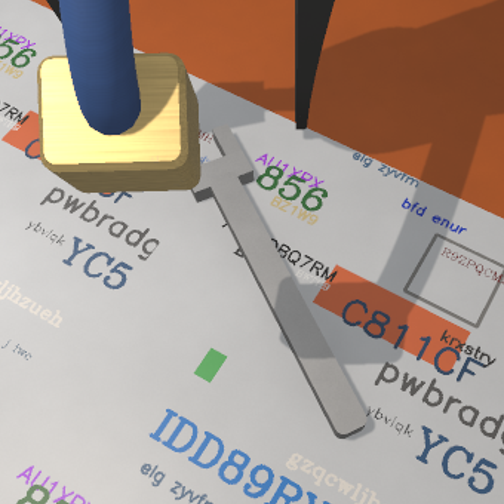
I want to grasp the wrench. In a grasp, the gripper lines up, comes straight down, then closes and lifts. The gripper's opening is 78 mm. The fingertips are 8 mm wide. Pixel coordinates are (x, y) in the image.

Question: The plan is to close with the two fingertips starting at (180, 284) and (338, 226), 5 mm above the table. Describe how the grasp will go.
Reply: It's held firmly, and lifts cleanly.
